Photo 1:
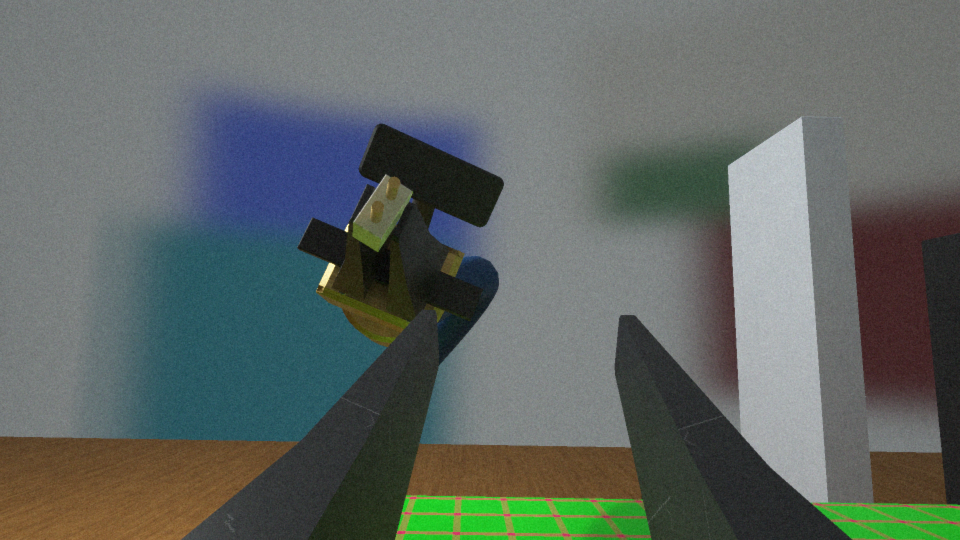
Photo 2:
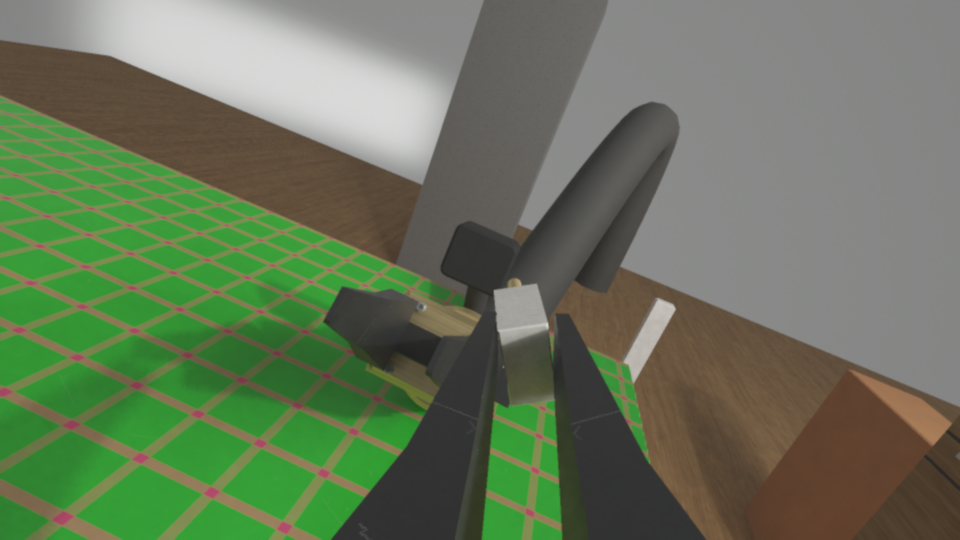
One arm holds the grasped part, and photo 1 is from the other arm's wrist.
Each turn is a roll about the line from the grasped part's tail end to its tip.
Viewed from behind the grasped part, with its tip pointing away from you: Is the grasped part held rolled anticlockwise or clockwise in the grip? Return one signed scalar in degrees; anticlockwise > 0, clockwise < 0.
+8
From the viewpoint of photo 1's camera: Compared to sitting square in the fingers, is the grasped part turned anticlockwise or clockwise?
Clockwise
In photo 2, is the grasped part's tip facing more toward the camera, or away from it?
Away
